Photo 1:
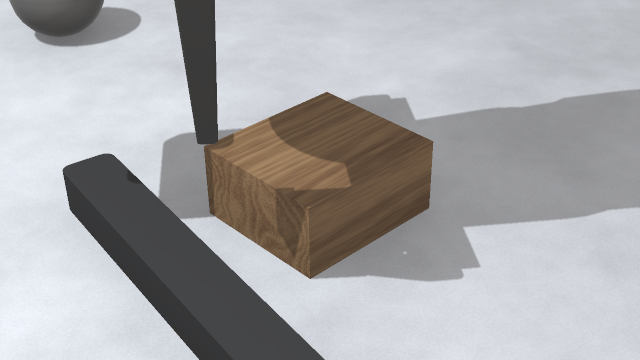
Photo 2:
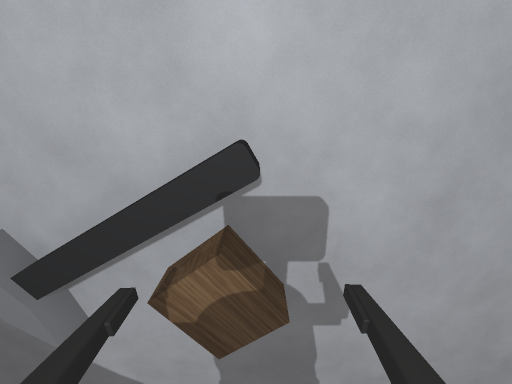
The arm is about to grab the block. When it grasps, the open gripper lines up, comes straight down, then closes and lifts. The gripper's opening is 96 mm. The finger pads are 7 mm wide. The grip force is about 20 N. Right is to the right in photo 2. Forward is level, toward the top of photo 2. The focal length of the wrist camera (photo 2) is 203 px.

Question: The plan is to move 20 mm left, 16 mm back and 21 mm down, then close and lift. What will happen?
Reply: The fingers miss it, and close on air.

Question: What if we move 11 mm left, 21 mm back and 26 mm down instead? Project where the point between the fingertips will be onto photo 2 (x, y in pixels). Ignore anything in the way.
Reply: (226, 284)

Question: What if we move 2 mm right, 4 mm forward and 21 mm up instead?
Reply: (239, 329)
